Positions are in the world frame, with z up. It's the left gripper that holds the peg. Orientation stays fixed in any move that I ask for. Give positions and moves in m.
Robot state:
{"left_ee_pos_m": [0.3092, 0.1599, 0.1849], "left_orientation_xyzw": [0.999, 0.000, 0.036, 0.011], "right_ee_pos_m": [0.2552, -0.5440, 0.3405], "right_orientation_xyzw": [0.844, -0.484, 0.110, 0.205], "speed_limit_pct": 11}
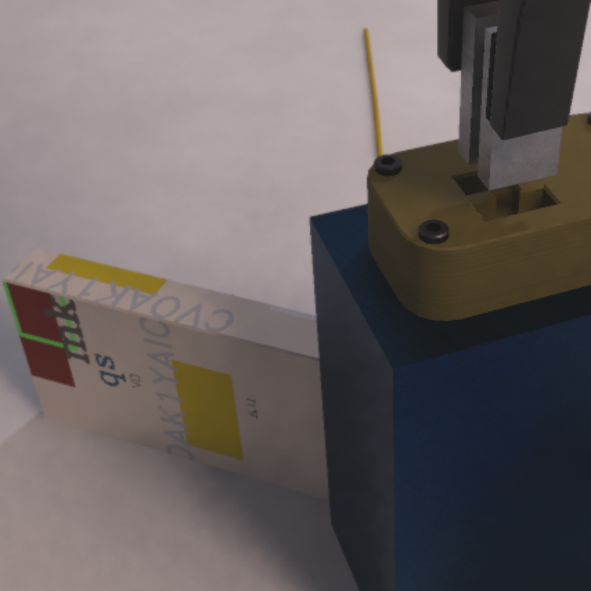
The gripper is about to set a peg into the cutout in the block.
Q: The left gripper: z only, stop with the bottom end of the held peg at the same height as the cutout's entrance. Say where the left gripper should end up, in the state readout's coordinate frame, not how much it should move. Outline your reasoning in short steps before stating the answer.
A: Now at [0.3092, 0.1599, 0.1849]
Move by [0.0000, 0.0000, -0.0066]
x: 0.3092 + 0.0000 = 0.3092
y: 0.1599 + 0.0000 = 0.1599
z: 0.1849 - 0.0066 = 0.1783
Answer: [0.3092, 0.1599, 0.1783]
